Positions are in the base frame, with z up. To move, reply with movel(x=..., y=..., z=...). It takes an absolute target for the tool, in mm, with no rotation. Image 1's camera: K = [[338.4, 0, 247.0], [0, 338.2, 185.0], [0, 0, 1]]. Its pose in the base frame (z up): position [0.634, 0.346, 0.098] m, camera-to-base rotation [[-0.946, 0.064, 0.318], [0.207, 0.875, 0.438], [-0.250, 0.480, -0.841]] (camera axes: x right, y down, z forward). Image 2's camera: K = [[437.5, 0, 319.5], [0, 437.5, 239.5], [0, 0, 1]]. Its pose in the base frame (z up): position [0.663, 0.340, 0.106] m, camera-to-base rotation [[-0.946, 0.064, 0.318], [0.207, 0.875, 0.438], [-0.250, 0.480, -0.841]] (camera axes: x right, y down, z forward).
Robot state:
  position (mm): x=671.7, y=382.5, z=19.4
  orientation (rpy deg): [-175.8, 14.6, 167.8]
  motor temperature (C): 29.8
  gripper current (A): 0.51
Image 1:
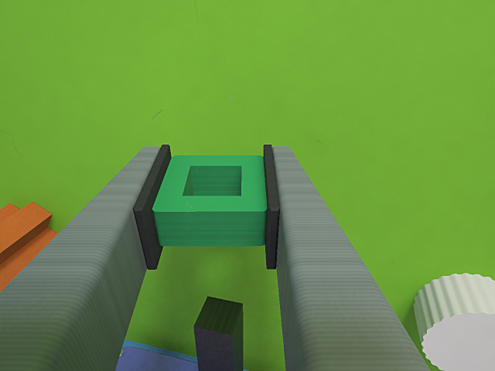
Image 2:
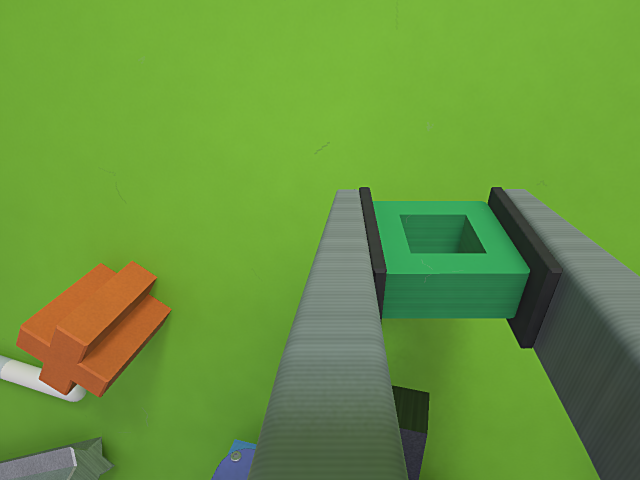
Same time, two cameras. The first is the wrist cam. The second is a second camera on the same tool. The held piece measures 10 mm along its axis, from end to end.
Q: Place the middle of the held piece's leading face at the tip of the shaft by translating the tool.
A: movel(x=683.0, y=424.0, z=16.3)

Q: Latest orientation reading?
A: [-175.8, 14.6, 167.8]
